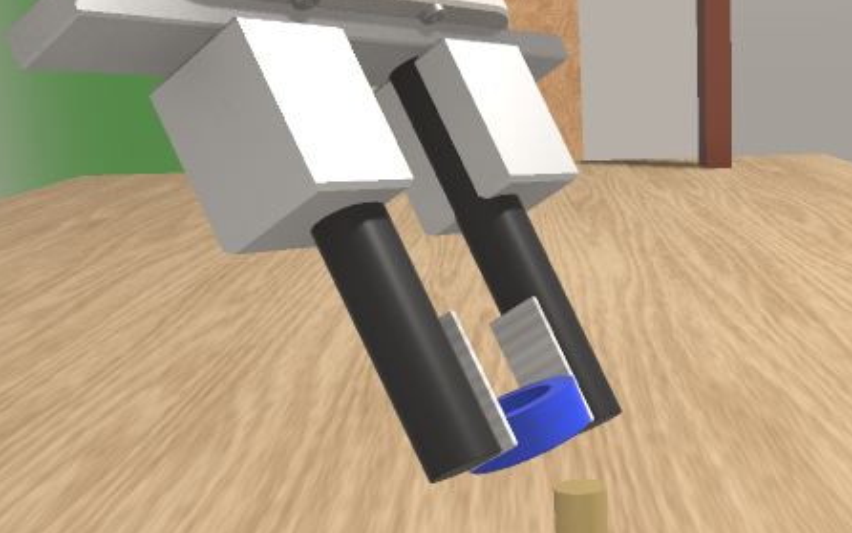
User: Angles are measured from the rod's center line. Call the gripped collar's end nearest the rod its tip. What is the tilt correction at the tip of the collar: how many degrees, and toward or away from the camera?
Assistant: 3° away from the camera
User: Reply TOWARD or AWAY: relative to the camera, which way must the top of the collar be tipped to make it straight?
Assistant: TOWARD
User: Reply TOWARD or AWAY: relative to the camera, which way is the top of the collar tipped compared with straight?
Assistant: AWAY
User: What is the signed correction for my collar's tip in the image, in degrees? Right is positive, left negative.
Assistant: -21°
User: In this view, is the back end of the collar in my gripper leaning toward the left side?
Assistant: Yes
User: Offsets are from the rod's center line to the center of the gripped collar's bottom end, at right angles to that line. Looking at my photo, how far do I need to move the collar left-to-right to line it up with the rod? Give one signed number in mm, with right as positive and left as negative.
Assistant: +8.5 mm
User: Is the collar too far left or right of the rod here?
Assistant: left
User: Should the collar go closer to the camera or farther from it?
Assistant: Closer
